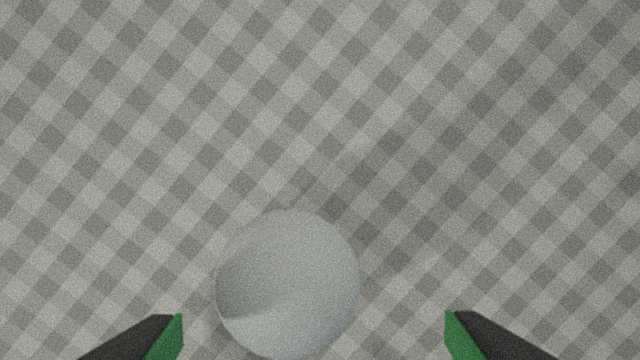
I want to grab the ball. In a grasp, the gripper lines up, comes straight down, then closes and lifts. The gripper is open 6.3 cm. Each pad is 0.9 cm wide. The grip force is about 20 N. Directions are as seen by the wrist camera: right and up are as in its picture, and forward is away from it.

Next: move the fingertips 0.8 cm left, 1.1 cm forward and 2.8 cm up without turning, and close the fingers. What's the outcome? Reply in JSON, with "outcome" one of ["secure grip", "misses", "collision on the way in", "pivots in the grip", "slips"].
{"outcome": "slips"}
